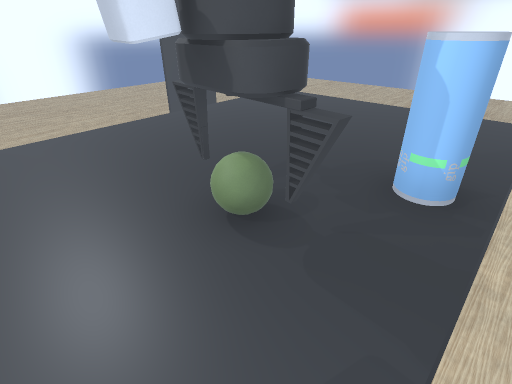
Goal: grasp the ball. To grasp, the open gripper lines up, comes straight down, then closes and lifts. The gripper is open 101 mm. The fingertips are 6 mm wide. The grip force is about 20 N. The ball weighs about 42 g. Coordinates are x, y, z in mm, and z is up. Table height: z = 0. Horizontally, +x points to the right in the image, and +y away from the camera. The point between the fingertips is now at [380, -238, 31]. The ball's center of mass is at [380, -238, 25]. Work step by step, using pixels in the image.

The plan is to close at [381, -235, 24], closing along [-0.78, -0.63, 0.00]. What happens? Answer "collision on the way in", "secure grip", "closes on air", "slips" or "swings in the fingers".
Open fingertips: [187, 203] and [287, 168]
Their height above the table: 24 mm
Way in: clear.
The fingers overlap it by 27 mm from their tips.
Width at the pads: 51 mm
Once gripped, the pads press on it head-on.
Weight: about 42 g
Center of mass: [242, 183], 2 mm horizontally from the middle of where it's gripped
The pads can hold that.
Answer: secure grip
